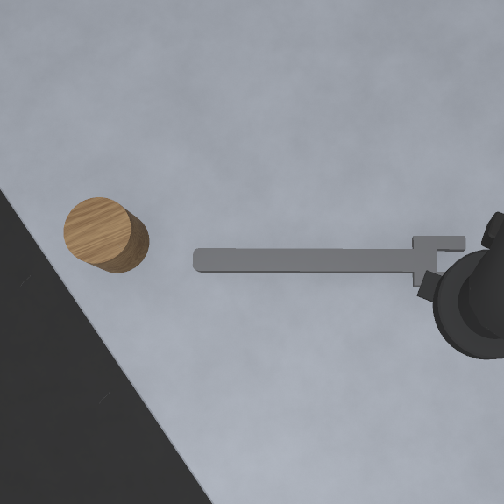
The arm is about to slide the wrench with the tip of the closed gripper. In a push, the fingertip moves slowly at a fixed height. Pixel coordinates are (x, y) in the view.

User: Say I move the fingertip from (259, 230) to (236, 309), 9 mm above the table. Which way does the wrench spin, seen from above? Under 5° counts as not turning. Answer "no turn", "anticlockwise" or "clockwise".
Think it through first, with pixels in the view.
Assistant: In the view, it goes mostly down.
The center of mass is at (342, 260).
The push's line passes left of the center of mass.
Pushing down, left of the center of mass, turns it counterclockwise.
Answer: anticlockwise
